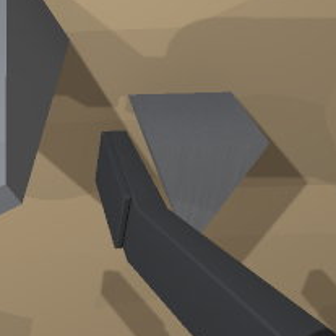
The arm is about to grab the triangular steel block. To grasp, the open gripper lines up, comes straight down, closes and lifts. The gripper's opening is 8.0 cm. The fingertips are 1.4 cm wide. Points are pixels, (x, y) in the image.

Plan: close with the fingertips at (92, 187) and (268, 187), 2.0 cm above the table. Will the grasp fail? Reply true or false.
false
